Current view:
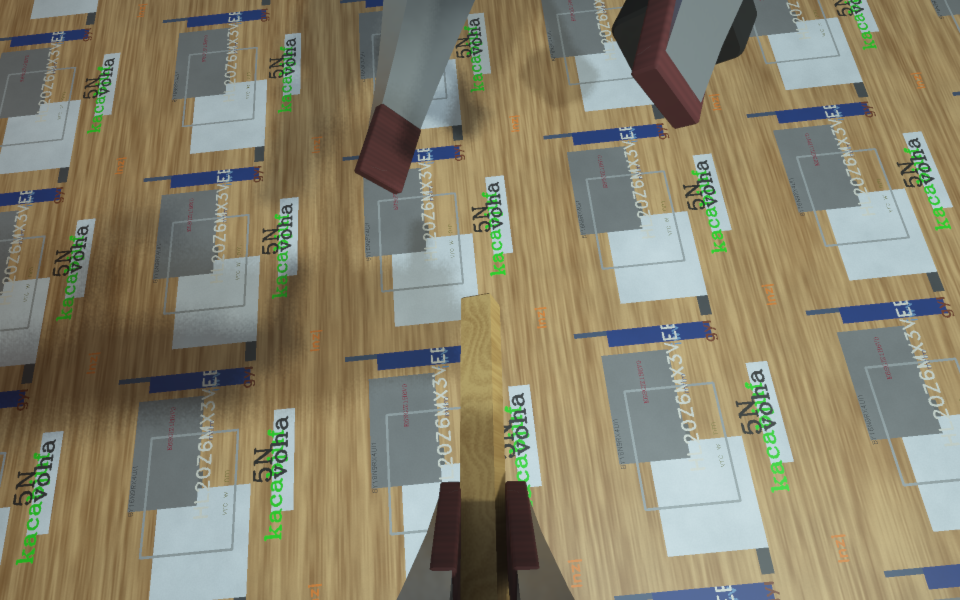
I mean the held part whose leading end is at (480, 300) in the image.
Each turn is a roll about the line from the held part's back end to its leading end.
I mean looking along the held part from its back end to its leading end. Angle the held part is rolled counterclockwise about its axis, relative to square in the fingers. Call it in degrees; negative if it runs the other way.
19.6
